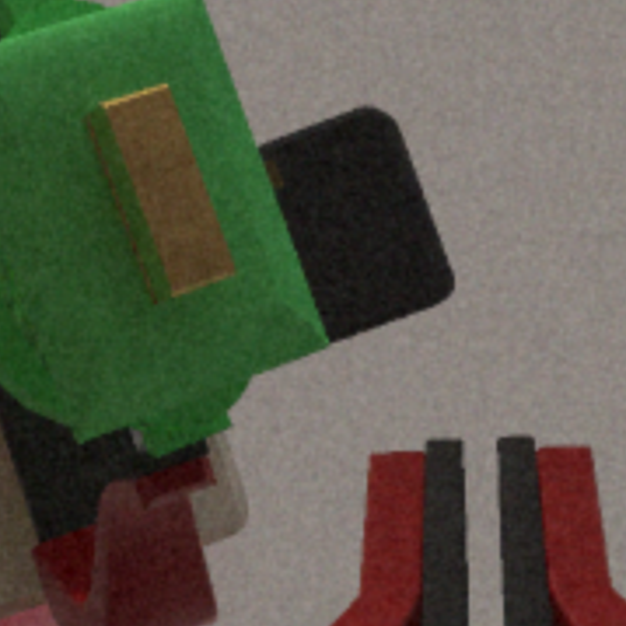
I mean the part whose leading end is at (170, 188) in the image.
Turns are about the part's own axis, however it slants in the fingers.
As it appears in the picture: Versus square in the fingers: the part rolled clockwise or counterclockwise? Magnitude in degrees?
counterclockwise, 3°

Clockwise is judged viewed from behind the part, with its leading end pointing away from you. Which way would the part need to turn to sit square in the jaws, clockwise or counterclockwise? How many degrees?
counterclockwise, 3°
